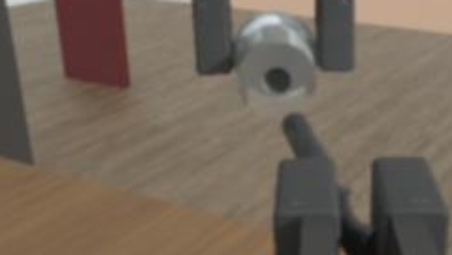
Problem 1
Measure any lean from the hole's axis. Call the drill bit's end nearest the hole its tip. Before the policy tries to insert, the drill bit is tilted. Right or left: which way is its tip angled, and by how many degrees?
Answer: Left, 8 degrees
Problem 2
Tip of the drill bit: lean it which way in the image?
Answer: Right
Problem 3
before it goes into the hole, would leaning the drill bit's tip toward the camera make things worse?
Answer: no
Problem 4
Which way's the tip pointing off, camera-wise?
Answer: Away from the camera.
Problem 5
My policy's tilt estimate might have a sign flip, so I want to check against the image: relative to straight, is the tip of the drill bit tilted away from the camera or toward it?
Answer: The tip is tilted away from the camera.
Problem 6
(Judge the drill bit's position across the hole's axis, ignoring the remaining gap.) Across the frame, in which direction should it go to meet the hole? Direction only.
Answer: left
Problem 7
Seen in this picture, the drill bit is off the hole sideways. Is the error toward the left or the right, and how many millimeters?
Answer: Toward the right, 3.0 mm
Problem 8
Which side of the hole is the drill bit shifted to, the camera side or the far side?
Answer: The far side, 2.3 mm.
